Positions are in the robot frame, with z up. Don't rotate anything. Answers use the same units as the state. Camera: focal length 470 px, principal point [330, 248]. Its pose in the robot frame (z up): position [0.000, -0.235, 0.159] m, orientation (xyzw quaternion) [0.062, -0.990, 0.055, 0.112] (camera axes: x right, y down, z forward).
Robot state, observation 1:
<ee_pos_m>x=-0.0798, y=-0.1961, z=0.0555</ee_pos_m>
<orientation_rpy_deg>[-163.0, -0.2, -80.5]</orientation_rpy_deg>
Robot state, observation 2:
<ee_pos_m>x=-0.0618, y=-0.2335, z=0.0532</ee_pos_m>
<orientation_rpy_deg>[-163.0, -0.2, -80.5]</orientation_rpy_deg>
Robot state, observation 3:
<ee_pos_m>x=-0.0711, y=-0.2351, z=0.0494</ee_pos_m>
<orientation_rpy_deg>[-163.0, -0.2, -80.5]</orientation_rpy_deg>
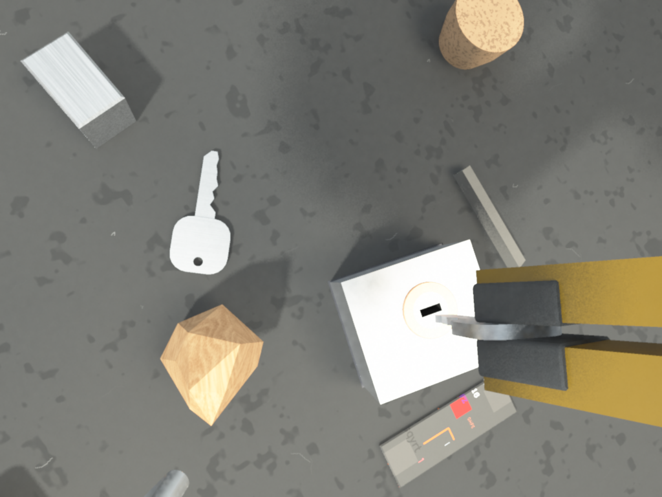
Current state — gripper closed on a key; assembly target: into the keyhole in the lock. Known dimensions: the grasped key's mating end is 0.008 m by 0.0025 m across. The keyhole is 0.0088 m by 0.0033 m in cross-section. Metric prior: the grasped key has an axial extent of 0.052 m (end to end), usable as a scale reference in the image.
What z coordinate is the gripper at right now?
0.0494 m

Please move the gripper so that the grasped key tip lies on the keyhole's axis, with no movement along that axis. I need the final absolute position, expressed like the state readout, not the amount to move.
x=-0.0762, y=-0.2370, z=0.0499
